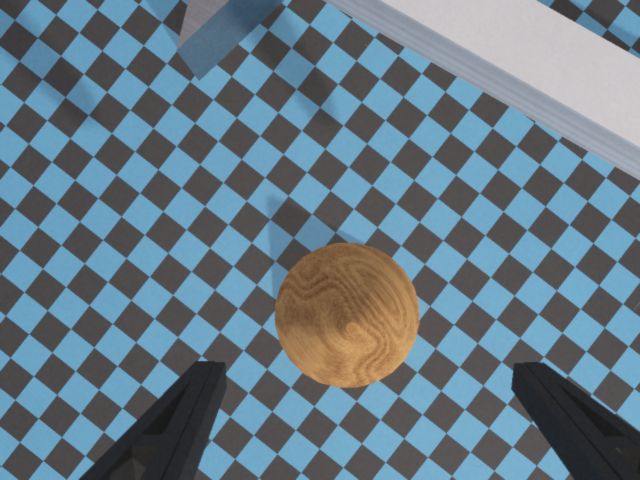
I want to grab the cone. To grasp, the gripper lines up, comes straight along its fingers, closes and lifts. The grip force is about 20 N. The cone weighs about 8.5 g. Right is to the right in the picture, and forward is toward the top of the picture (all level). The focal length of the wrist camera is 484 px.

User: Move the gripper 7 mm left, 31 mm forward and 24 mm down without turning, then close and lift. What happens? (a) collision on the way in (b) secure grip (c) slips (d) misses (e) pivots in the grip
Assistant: d

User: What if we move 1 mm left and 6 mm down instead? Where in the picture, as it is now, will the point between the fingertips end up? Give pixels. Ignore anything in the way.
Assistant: [364, 368]
